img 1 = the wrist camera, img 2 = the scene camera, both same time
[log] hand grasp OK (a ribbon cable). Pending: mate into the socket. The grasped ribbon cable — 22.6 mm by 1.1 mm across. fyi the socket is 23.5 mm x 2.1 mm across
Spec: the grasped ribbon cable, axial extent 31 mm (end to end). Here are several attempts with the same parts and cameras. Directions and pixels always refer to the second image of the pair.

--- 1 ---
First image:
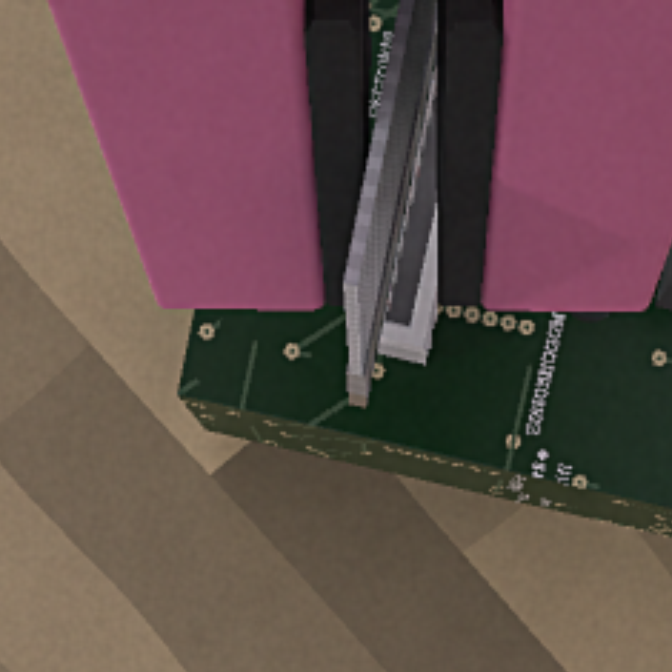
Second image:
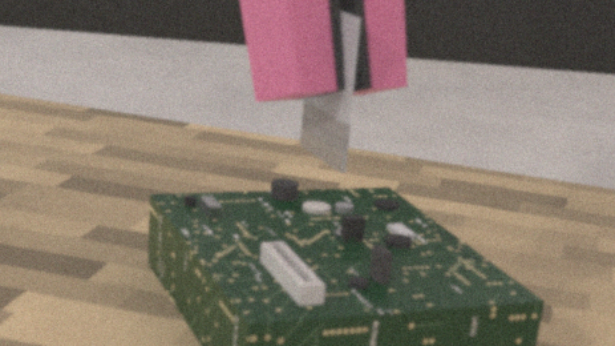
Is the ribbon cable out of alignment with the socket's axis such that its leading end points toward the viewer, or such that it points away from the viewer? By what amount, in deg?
Toward, 2 degrees
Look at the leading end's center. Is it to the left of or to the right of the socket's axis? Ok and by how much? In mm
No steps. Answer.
Right, 4.4 mm
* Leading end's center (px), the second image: (321, 158)
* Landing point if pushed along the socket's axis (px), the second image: (309, 281)
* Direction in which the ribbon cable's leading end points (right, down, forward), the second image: [-0.09, 0.92, 0.39]
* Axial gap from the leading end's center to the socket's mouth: 28.2 mm

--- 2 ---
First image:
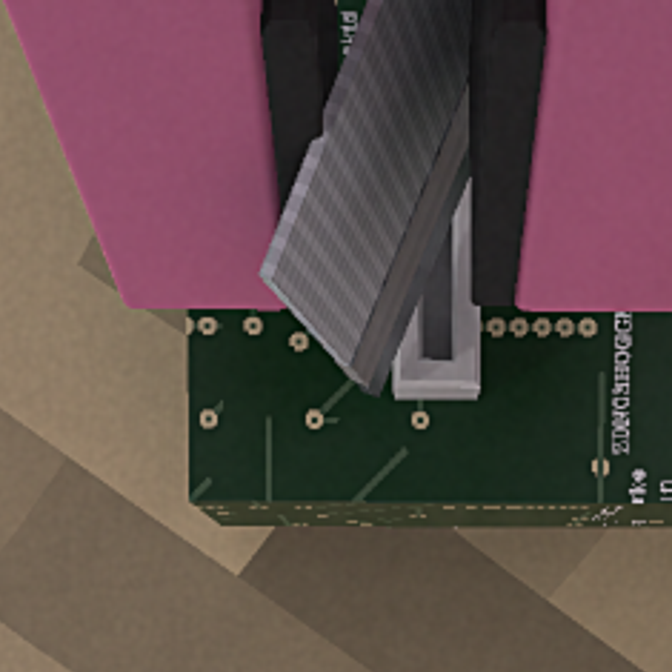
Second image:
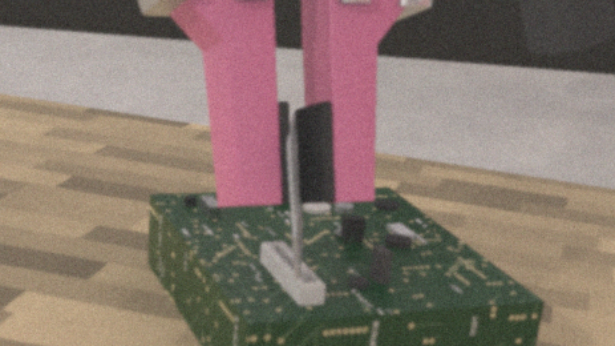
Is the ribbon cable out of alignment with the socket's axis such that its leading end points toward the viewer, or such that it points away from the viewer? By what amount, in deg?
Away, 2 degrees
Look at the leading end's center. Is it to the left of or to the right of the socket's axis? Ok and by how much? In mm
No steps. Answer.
Right, 1.6 mm
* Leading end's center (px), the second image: (299, 259)
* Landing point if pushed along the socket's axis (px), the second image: (298, 268)
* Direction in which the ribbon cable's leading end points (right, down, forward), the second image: [0.05, 0.89, 0.45]
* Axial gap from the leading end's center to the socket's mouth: 2.1 mm

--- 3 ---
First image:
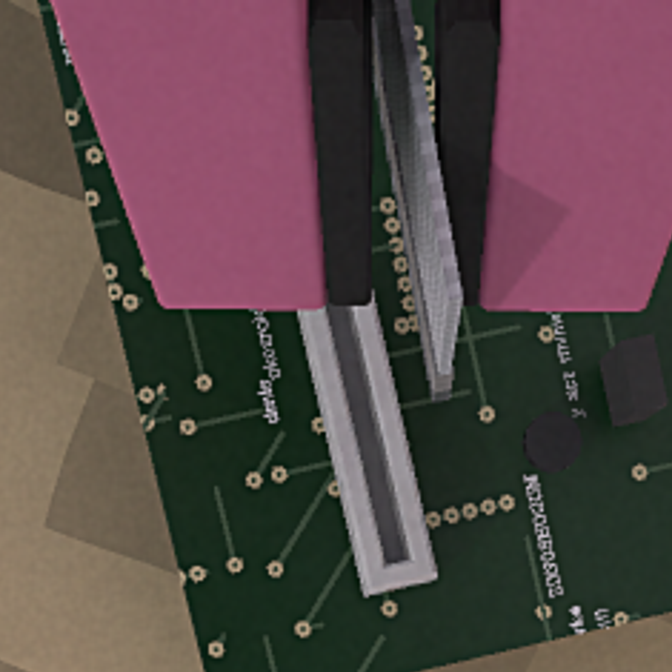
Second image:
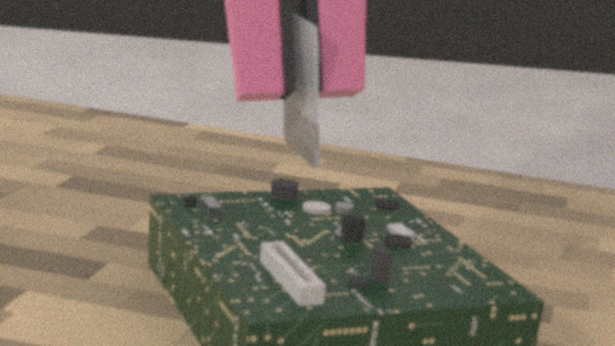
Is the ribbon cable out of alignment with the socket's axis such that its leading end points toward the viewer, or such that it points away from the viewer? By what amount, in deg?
Away, 2 degrees
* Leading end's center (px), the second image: (300, 153)
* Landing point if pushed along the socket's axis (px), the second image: (292, 249)
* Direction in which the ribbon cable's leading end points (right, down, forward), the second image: [0.01, 0.89, 0.45]
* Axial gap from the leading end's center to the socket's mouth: 23.4 mm

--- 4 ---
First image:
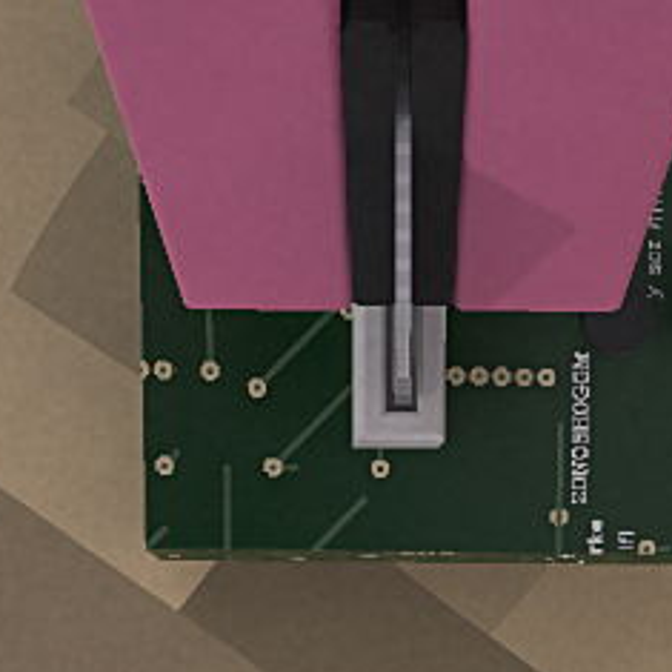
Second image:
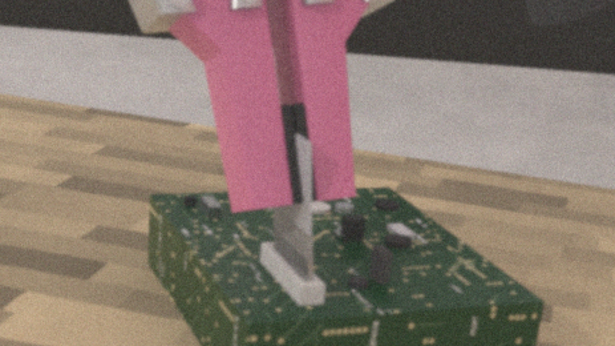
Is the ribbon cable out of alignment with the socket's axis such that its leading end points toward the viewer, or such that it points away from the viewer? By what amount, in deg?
Away, 1 degree
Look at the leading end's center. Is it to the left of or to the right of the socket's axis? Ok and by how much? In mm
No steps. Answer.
Right, 0.1 mm
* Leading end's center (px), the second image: (292, 260)
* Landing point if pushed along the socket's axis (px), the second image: (292, 262)
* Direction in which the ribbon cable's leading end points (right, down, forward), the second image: [0.00, 0.90, 0.43]
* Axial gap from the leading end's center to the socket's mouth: 0.5 mm

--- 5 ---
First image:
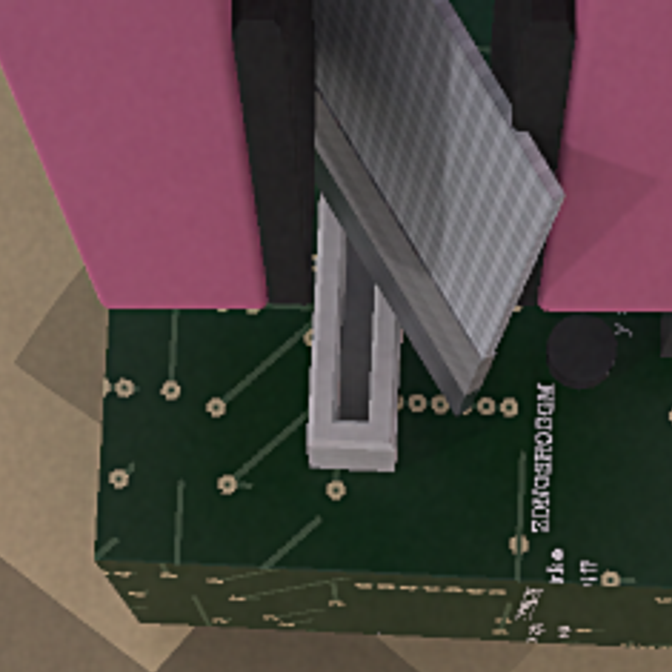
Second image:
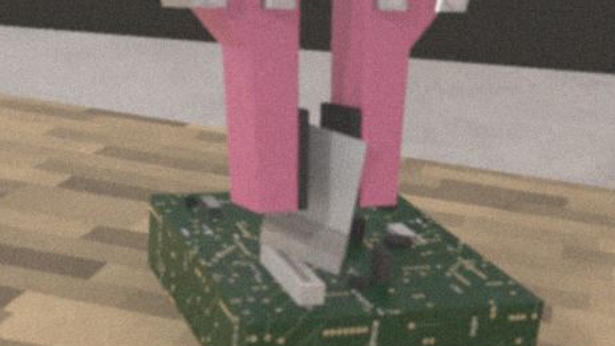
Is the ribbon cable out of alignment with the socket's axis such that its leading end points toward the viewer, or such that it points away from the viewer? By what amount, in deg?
Toward, 2 degrees
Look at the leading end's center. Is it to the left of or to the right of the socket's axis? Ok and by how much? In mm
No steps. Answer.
Right, 1.5 mm
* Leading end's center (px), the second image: (299, 258)
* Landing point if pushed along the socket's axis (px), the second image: (298, 264)
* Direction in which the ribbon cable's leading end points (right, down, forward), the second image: [-0.18, 0.91, 0.38]
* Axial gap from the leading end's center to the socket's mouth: 1.5 mm

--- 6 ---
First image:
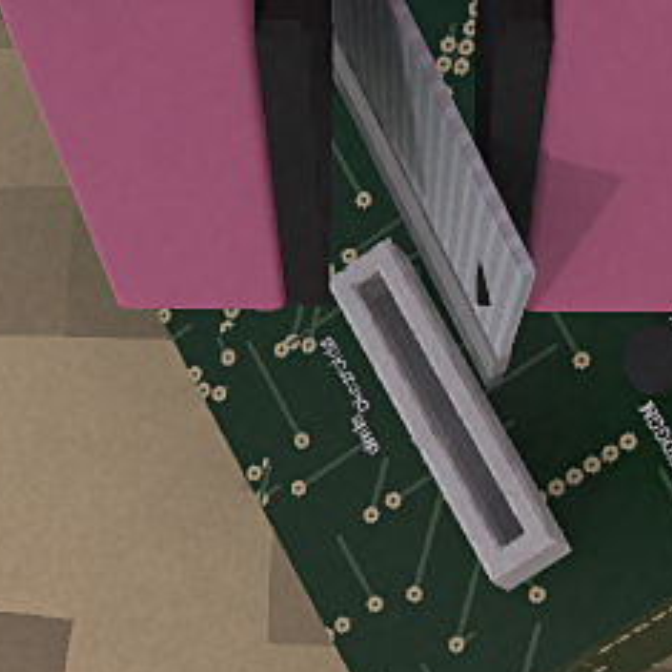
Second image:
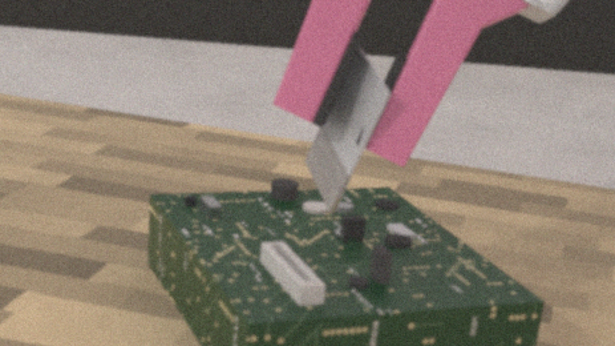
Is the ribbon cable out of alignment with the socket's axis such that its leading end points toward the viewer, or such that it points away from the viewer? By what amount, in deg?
Away, 9 degrees
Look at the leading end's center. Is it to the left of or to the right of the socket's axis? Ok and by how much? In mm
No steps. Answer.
Right, 4.5 mm
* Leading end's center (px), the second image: (318, 186)
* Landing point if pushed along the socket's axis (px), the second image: (312, 253)
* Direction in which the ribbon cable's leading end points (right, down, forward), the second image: [-0.39, 0.76, 0.52]
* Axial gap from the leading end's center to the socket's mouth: 16.5 mm
